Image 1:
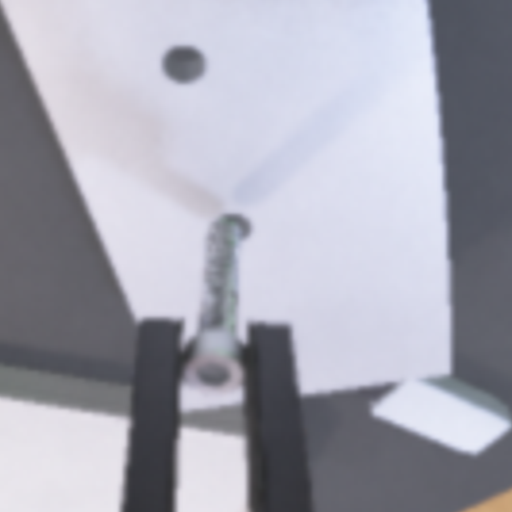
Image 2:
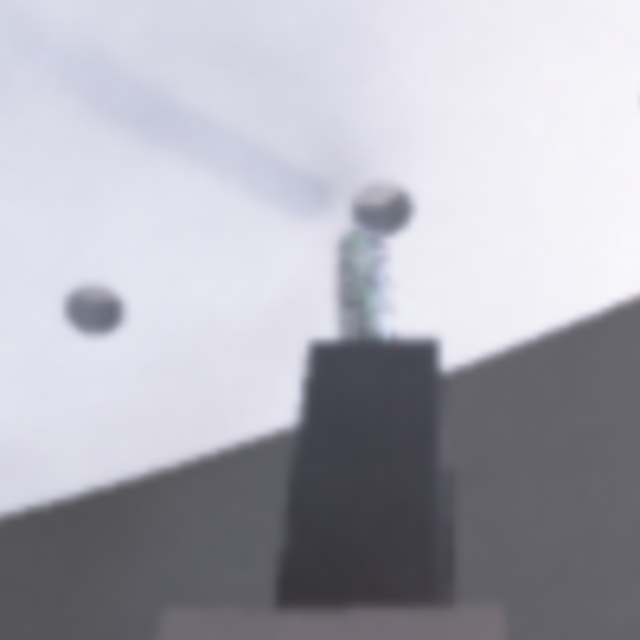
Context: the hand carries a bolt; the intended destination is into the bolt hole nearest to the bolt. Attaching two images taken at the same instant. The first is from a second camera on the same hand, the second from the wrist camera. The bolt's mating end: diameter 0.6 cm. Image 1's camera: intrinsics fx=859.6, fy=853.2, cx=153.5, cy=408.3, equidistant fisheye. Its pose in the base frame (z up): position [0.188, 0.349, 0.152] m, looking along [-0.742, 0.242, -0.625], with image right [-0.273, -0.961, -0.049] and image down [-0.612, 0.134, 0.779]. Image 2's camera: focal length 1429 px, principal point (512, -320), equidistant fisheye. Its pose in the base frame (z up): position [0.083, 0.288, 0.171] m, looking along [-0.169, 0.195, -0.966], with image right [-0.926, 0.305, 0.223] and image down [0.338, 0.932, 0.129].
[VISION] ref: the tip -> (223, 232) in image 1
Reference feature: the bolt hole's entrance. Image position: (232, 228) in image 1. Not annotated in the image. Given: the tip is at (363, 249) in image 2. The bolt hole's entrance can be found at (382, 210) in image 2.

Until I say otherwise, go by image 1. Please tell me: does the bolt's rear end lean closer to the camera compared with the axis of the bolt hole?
yes

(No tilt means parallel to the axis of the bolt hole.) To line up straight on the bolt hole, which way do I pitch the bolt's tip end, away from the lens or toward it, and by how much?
Toward the lens, 7°

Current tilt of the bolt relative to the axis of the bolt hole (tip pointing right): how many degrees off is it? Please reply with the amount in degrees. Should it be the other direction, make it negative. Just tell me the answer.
2

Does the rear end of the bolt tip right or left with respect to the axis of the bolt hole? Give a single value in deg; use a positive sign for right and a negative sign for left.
-2

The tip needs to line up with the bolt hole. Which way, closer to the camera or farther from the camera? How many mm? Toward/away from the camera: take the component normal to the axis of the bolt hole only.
farther, 3.1 mm

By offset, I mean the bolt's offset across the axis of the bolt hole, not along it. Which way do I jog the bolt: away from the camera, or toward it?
away

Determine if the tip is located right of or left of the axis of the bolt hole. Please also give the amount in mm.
left, 1.6 mm

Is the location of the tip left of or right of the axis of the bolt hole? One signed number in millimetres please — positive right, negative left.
-1.6
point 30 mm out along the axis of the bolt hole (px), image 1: (235, 348)
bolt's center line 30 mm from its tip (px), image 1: (216, 342)
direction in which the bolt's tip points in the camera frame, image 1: [0.10, -0.70, 0.71]
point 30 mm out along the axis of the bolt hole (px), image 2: (429, 360)
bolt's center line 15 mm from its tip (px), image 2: (366, 331)
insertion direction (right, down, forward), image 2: [-0.22, -0.13, 0.97]
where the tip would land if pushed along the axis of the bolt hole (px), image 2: (357, 227)
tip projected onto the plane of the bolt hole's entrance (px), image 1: (223, 215)

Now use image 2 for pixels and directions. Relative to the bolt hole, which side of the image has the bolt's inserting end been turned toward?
Right

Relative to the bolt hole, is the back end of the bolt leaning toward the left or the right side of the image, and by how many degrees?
Toward the left side, 7 degrees
